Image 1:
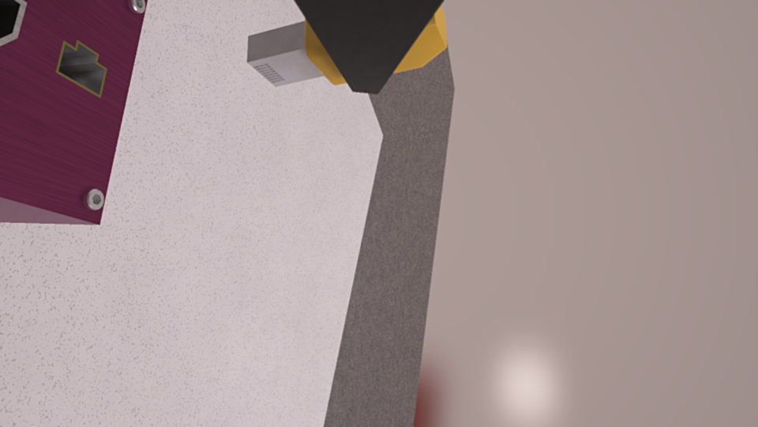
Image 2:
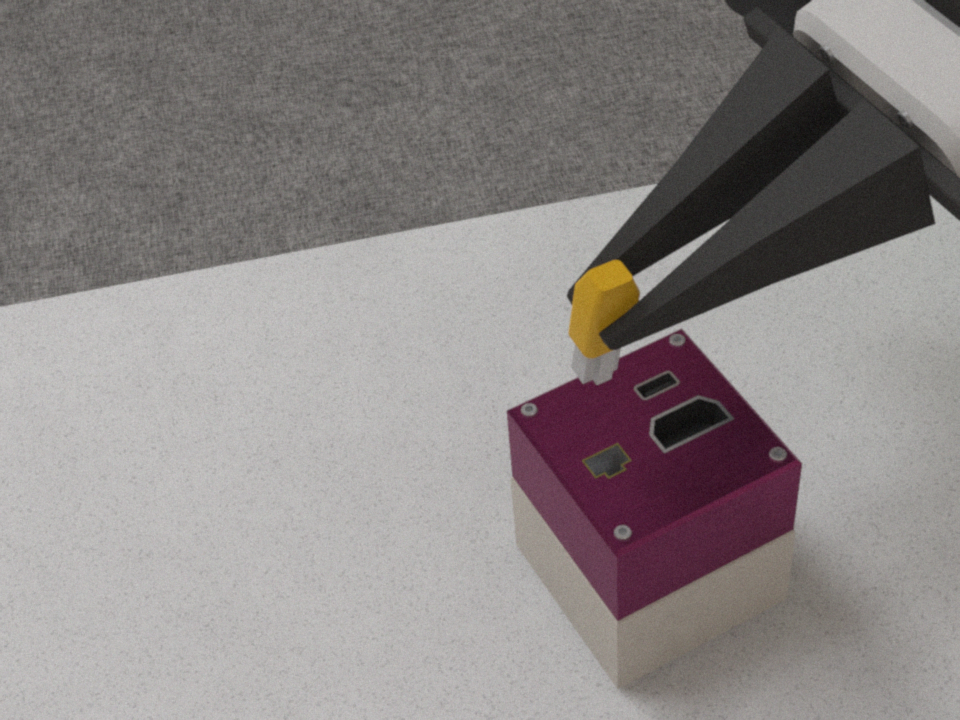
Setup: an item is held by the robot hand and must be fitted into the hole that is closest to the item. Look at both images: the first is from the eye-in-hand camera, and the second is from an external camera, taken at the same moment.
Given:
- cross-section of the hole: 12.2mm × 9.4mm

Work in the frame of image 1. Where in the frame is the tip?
[261, 62]

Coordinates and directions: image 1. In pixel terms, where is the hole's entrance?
[82, 70]

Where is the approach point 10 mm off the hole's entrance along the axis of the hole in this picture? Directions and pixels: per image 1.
[115, 67]

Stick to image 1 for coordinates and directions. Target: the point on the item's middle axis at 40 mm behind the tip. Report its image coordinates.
[431, 21]

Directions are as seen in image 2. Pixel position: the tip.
[594, 369]

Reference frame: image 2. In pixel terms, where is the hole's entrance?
[606, 460]

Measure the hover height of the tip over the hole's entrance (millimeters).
47.2 mm

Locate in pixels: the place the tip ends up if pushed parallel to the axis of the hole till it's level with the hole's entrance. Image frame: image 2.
[596, 468]

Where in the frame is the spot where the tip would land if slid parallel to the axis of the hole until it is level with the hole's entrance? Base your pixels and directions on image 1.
[97, 75]

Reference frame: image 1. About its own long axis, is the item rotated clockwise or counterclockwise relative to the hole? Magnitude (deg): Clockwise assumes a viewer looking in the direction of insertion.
0°

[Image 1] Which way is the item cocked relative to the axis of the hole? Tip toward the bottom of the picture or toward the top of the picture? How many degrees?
Down, 8°

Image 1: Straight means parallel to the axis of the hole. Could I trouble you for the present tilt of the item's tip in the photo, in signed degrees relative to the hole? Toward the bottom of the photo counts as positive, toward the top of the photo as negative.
+8°

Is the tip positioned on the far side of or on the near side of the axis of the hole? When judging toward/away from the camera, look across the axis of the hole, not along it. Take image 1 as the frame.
Far side

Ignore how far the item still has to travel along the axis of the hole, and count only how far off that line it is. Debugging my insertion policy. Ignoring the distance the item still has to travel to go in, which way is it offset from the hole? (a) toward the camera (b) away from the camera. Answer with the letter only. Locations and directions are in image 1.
b

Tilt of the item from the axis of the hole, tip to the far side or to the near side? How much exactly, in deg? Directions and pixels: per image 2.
Far side, 4°

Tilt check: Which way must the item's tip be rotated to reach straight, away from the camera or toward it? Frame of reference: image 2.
The tip must be rotated 4° toward the camera.

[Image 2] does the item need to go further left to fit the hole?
no
